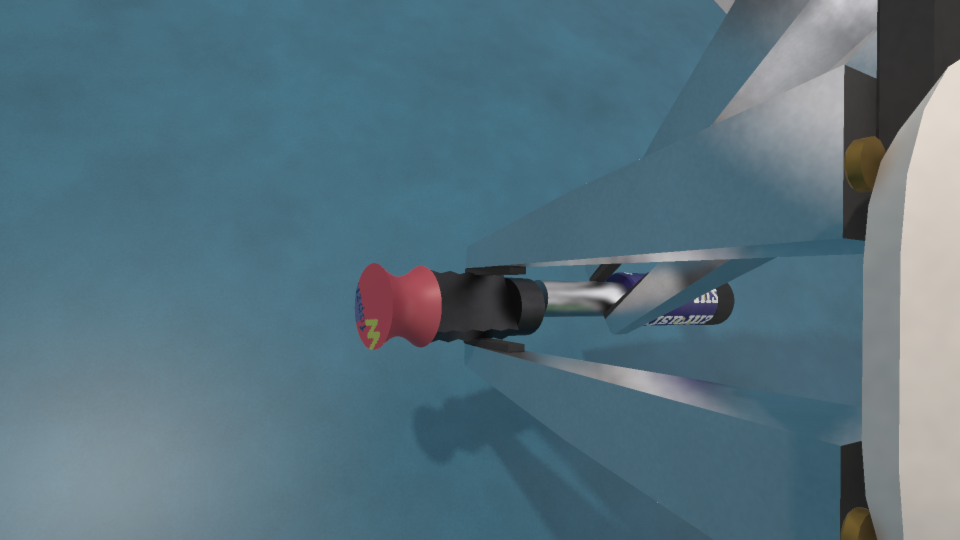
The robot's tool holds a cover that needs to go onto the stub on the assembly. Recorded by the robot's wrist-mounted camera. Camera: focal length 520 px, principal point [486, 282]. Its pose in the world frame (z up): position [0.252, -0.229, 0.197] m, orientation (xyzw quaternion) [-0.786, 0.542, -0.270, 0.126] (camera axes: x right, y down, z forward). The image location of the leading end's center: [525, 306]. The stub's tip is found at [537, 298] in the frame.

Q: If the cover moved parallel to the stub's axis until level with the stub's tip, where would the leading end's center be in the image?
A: [539, 306]
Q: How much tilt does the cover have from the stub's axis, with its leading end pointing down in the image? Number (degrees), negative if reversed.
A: 0
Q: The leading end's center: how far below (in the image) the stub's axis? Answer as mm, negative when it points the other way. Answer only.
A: +2.6
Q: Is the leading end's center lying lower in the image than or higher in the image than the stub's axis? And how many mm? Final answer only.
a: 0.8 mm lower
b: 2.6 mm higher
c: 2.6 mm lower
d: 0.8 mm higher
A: c
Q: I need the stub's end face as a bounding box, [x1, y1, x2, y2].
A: [527, 279, 548, 317]
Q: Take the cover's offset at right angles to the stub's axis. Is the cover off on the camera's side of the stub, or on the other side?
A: the camera's side
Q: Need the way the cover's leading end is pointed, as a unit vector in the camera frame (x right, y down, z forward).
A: [0.79, 0.03, 0.61]
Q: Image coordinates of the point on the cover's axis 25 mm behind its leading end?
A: [459, 306]
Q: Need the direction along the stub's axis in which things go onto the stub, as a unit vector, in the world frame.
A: [0.49, -0.86, -0.16]
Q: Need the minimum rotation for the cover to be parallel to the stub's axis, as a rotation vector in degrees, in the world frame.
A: [-7, -3, -4]
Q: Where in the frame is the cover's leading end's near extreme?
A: [545, 307]
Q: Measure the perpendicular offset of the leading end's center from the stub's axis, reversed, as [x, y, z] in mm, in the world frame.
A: [2.5, 1.4, 0.2]
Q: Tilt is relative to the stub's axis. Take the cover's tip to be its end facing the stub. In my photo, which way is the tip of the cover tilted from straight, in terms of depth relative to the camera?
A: Away from the camera
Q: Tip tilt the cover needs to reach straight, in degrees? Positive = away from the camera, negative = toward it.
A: -9°
